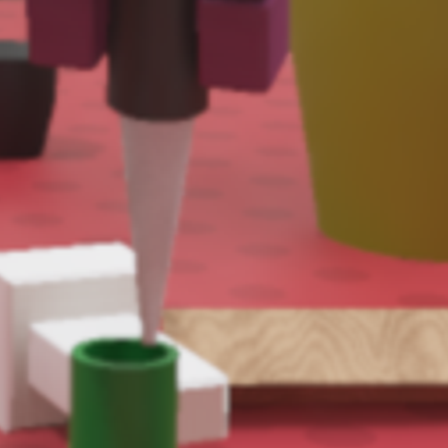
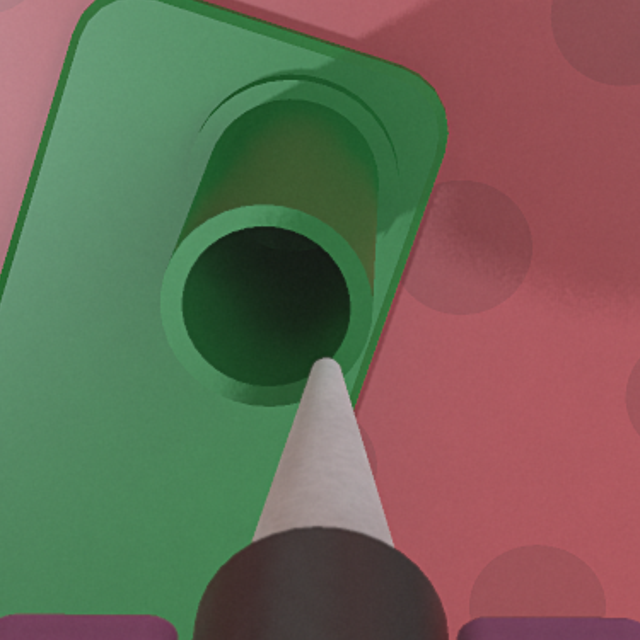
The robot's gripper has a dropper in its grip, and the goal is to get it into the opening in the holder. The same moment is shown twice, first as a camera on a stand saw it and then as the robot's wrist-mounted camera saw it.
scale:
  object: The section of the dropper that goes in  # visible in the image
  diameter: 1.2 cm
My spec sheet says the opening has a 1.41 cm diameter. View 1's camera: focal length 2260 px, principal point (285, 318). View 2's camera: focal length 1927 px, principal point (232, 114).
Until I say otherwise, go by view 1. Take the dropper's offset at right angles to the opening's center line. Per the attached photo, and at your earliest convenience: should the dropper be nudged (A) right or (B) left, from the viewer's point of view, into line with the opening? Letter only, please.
B
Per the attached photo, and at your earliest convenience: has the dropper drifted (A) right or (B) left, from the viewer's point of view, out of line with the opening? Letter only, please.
A
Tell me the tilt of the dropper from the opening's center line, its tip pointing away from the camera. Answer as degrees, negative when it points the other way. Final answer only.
5
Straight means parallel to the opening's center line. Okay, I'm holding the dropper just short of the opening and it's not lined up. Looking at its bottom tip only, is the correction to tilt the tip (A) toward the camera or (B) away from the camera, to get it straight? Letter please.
A
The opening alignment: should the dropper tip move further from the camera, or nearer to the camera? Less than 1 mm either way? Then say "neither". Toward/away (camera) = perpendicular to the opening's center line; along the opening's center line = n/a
Further
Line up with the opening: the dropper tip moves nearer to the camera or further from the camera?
Further
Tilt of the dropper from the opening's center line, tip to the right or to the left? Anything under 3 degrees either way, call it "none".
none
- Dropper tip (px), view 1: (148, 341)
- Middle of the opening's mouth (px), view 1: (125, 351)
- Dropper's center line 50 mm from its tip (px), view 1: (160, 32)
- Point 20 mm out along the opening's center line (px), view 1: (128, 230)
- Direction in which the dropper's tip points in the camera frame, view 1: [-0.06, 0.93, 0.36]
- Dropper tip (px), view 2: (326, 371)
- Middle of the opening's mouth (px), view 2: (265, 307)
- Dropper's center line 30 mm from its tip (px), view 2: (322, 563)
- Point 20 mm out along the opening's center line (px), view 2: (246, 396)
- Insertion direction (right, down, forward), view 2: [0.09, -0.23, 0.97]
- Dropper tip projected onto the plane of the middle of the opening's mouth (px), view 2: (328, 356)
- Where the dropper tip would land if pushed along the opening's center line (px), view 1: (148, 362)
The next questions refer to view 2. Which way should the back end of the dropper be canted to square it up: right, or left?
It should be canted left.
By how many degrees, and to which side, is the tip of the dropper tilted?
2° to the left
